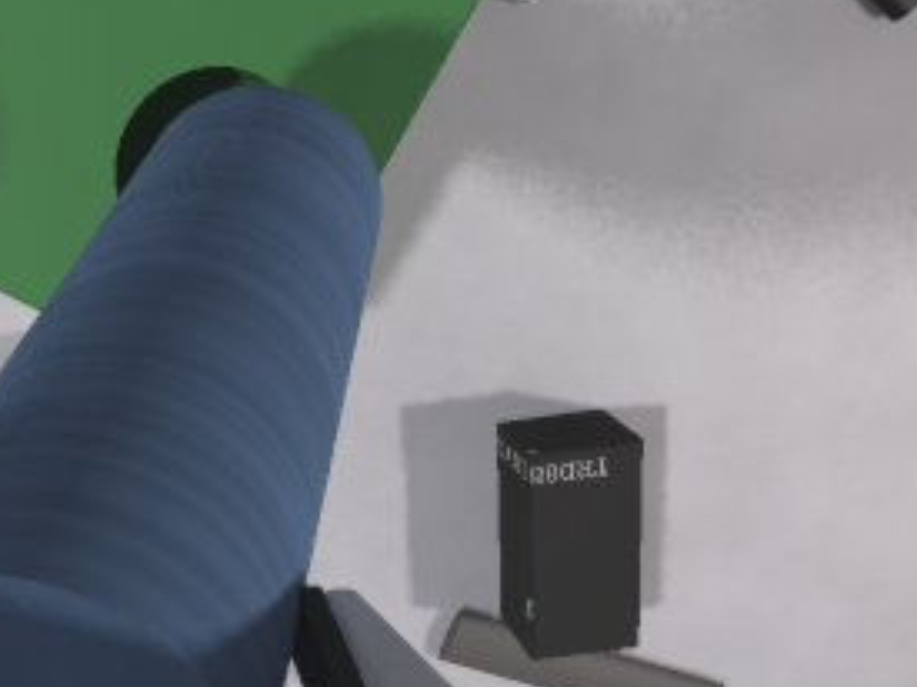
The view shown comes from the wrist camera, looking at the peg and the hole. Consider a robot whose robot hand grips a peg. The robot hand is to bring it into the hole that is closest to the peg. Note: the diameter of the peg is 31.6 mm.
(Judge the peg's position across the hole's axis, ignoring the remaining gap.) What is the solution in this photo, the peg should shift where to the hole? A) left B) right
A
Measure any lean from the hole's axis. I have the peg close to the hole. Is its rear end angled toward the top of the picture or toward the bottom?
Bottom
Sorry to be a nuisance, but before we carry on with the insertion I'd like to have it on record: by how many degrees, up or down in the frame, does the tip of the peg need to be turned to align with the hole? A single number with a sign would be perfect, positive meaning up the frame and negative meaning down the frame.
-12°
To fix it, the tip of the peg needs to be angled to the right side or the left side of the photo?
It needs to be angled to the left side.
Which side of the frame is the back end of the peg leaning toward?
Left
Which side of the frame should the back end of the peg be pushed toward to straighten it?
Right
